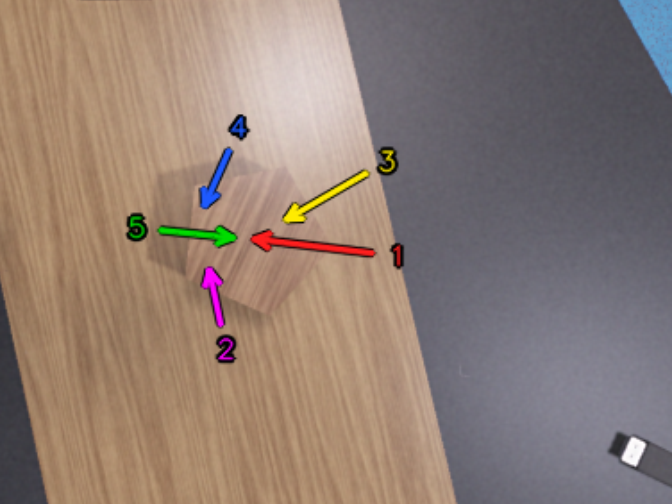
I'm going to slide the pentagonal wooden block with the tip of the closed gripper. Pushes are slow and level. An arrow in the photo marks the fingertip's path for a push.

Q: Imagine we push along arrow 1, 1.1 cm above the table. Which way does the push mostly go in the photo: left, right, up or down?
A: left

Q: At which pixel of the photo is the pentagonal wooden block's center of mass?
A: (253, 239)

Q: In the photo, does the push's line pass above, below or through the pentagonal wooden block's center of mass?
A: Through it

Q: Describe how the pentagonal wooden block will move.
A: It slides along with almost no turn.
